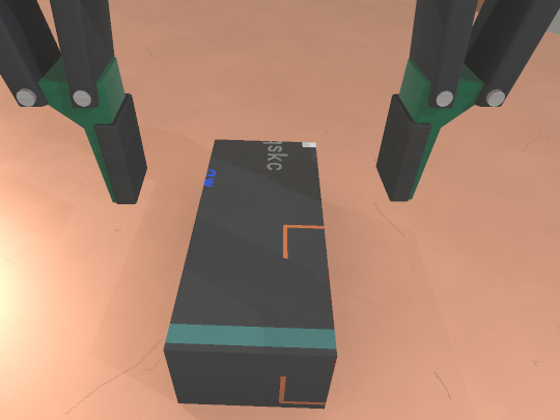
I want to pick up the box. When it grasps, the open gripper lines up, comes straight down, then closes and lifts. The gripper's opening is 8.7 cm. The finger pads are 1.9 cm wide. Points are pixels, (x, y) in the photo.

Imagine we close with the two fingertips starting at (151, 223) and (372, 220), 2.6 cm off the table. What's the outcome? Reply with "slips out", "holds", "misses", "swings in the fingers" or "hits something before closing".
holds
